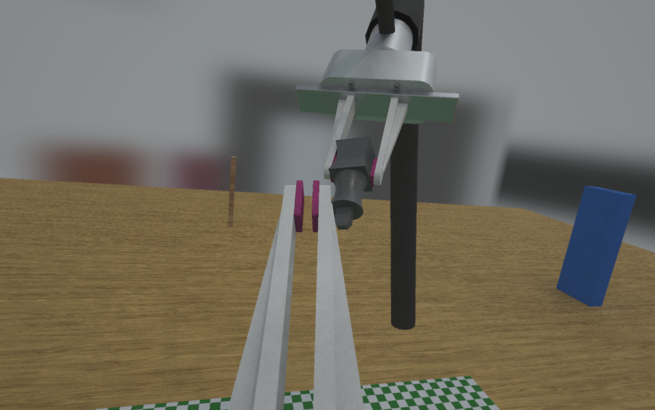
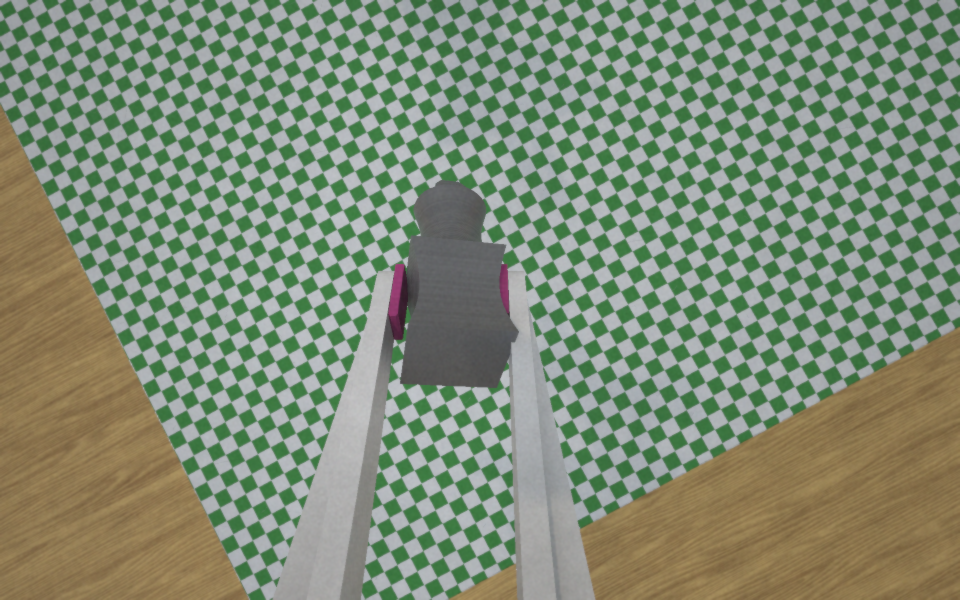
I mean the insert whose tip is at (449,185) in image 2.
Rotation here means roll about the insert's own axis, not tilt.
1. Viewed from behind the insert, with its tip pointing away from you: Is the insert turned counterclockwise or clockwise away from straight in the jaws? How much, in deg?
11.0 degrees clockwise
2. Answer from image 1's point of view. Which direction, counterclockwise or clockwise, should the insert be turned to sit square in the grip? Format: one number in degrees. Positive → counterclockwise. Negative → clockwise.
-11.0
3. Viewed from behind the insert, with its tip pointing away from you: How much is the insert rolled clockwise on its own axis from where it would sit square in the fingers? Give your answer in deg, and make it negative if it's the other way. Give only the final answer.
11.0
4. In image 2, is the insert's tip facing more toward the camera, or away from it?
Away
